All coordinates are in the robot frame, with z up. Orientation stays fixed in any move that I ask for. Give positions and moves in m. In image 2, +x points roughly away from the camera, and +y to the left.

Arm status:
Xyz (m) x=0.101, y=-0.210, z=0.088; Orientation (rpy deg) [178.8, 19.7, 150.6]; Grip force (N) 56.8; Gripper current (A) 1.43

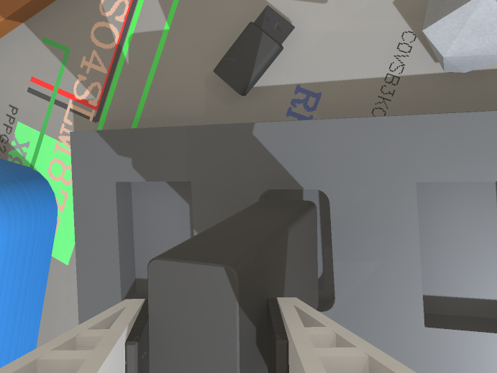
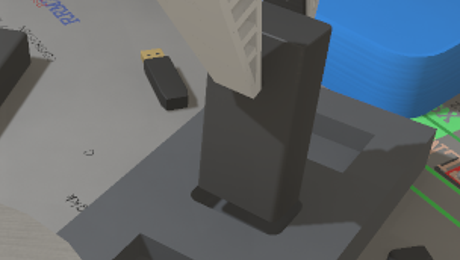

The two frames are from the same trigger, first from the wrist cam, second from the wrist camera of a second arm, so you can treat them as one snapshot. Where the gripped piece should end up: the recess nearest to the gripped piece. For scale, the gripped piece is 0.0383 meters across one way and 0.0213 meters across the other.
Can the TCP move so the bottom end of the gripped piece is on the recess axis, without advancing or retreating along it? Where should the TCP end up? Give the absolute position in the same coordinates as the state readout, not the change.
x=0.098, y=-0.210, z=0.088
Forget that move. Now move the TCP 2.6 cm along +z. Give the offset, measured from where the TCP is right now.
x=0.000, y=0.000, z=0.026
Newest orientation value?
[178.8, 19.7, 150.6]
